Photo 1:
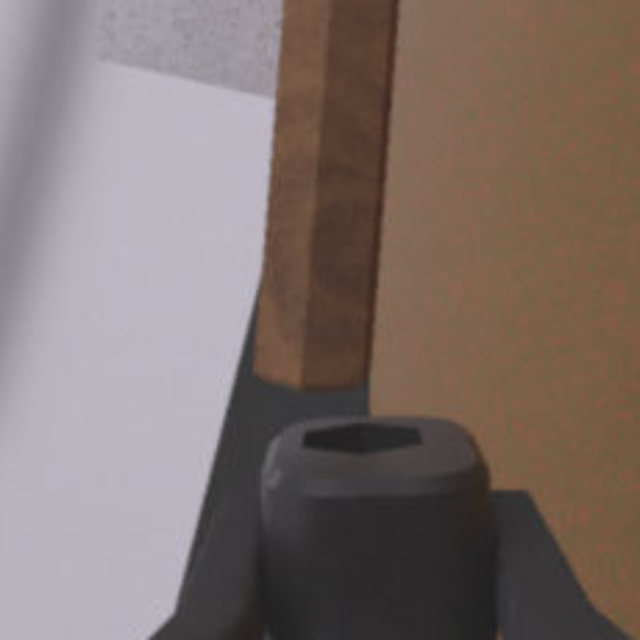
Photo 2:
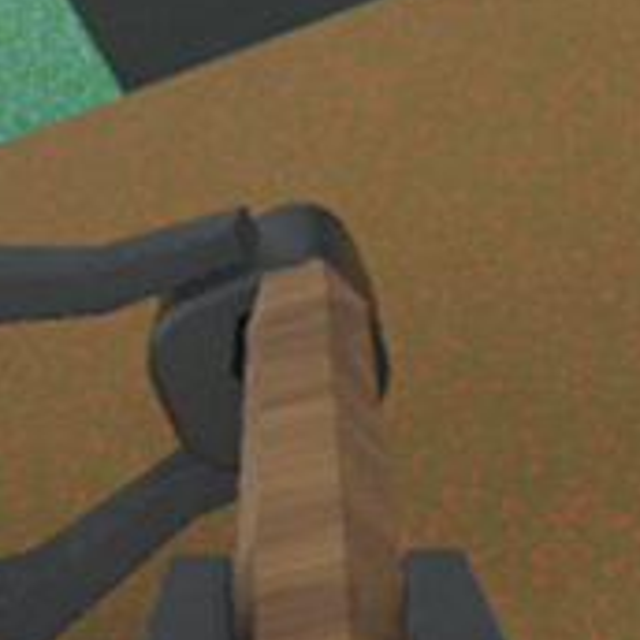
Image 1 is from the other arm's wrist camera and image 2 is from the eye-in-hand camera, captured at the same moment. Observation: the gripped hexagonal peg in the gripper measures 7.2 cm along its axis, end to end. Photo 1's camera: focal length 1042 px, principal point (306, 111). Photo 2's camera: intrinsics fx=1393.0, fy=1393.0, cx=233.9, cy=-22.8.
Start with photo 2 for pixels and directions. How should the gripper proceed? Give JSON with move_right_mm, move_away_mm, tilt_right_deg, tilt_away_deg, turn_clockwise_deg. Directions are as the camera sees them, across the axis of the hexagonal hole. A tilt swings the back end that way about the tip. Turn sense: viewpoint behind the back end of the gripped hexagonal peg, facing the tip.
{"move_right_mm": -2.9, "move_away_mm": 7.5, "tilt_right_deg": 0, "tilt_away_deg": -7, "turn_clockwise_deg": -9}
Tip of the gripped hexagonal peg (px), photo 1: (312, 379)
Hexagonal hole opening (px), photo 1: (361, 437)
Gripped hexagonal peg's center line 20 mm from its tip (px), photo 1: (325, 218)
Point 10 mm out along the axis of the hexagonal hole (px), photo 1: (358, 351)
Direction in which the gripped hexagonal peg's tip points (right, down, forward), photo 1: [-0.08, 1.00, -0.02]
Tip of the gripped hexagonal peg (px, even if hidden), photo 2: (306, 310)
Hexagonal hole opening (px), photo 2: (285, 351)
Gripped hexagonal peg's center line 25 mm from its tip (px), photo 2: (310, 413)
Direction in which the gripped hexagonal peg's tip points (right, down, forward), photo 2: [0.03, -0.22, 0.97]
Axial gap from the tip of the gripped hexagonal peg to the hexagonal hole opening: 6 mm
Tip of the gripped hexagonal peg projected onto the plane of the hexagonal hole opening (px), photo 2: (305, 296)
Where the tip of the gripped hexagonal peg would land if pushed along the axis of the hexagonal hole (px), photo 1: (314, 427)
